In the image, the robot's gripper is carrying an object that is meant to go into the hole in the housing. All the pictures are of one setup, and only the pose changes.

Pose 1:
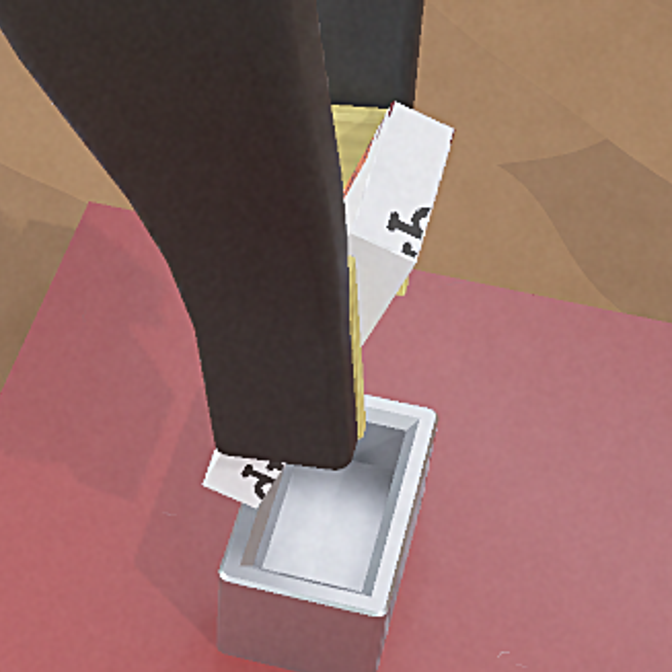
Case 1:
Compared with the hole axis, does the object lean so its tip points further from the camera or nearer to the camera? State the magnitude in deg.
Further, 3°

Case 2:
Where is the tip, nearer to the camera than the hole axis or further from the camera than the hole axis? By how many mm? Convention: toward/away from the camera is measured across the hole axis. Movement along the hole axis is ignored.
Further, 1 mm

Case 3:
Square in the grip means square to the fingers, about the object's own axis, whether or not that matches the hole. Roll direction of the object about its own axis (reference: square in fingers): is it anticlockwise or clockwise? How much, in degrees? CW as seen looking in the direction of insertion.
0°

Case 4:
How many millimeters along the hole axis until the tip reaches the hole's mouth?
6 mm

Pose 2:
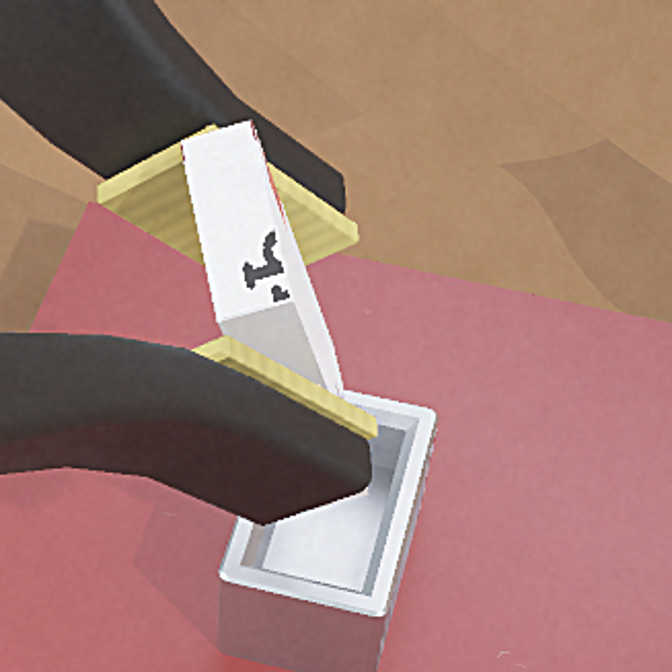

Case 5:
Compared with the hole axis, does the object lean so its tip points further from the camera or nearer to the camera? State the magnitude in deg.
Further, 17°

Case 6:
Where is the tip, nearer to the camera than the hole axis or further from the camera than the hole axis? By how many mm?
Nearer, 2 mm

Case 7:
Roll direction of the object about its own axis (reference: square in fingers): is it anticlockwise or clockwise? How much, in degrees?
Anticlockwise, 7°

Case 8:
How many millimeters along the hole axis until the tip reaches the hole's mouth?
13 mm

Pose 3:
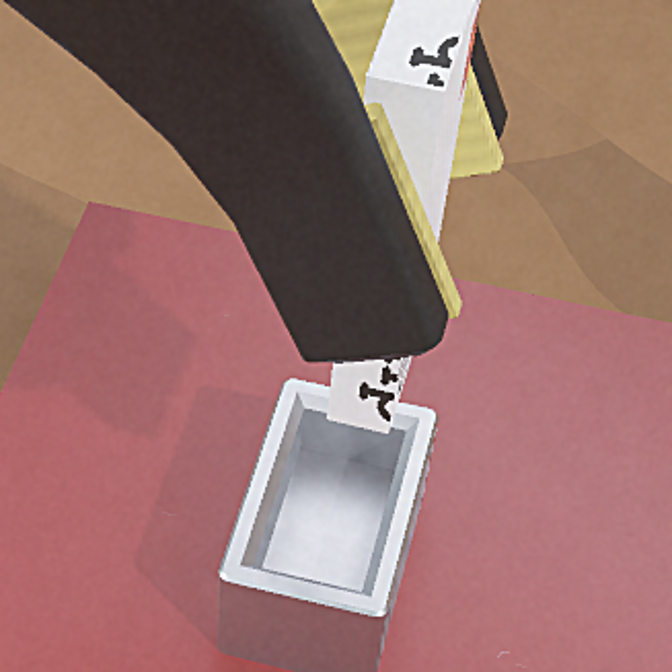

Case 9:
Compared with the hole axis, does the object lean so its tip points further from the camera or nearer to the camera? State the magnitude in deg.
0°

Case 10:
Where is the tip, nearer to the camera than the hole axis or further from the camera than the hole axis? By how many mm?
Further, 1 mm

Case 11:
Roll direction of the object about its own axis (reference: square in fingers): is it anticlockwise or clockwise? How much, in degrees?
0°

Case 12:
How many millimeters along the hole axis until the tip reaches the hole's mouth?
20 mm

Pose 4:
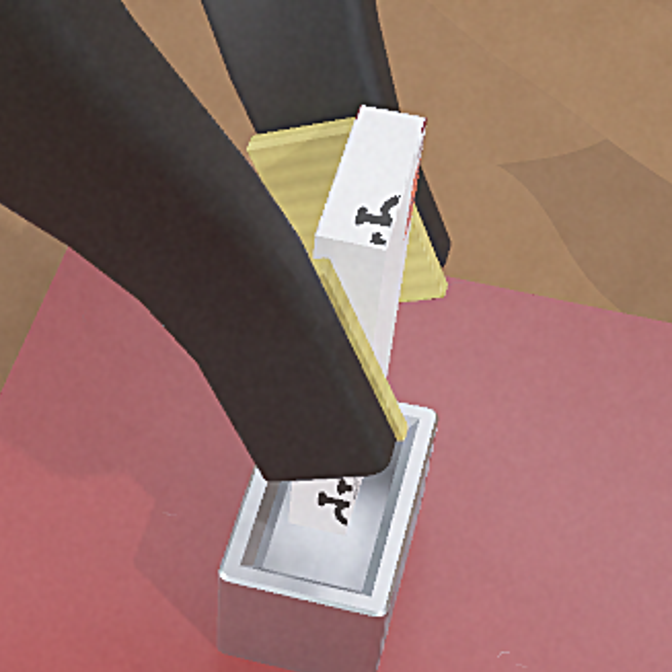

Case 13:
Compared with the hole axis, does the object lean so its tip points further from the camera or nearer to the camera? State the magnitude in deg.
0°

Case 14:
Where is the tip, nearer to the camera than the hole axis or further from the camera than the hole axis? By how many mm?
0 mm

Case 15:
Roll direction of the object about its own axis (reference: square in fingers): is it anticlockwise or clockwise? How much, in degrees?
0°

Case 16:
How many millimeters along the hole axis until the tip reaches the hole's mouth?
4 mm
